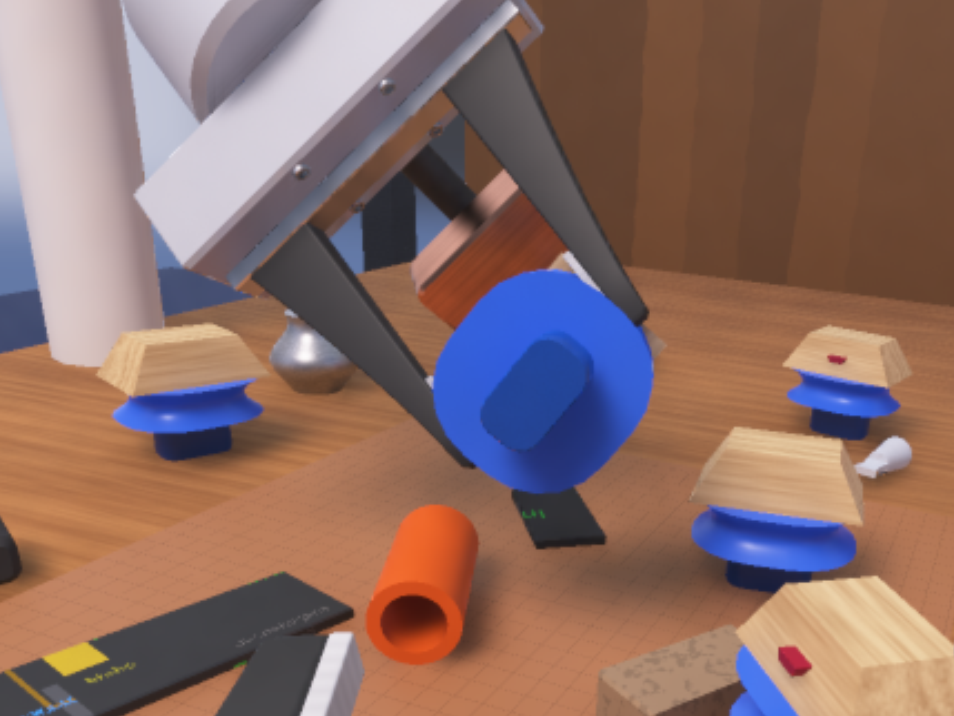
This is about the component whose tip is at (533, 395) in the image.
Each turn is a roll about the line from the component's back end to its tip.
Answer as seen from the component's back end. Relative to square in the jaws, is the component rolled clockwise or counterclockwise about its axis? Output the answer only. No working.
Clockwise
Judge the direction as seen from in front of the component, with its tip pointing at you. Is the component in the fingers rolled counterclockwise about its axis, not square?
Yes
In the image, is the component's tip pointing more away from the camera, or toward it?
Toward
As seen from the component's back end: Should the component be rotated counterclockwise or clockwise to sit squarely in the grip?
Counterclockwise
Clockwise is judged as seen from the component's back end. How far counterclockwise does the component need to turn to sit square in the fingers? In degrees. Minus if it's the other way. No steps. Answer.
+9
